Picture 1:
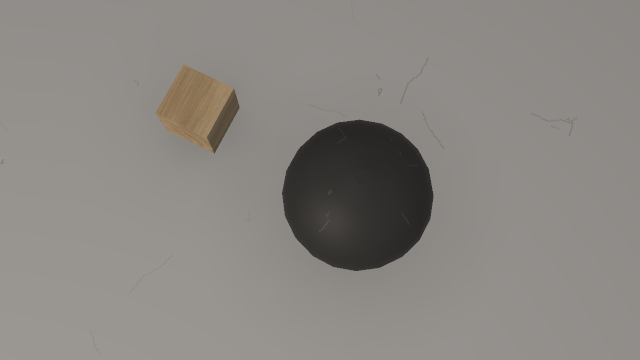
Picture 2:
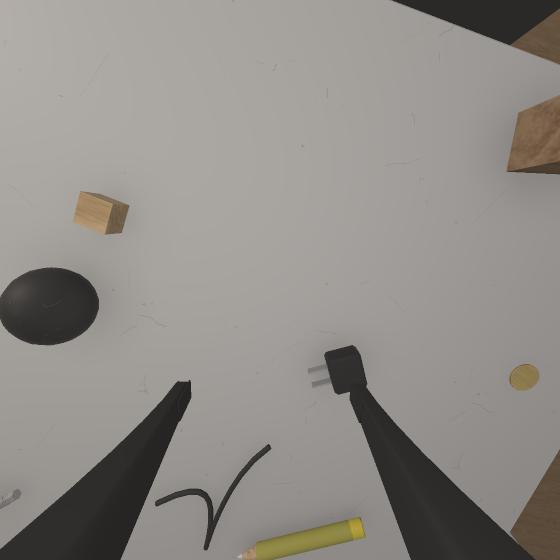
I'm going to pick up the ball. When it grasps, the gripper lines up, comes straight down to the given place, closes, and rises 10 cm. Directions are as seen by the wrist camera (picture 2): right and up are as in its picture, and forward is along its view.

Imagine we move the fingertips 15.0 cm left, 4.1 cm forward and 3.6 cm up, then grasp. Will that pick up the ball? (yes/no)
yes

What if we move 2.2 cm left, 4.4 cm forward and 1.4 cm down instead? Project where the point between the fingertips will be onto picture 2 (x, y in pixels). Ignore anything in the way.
[241, 384]

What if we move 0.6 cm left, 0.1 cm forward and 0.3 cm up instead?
[259, 383]
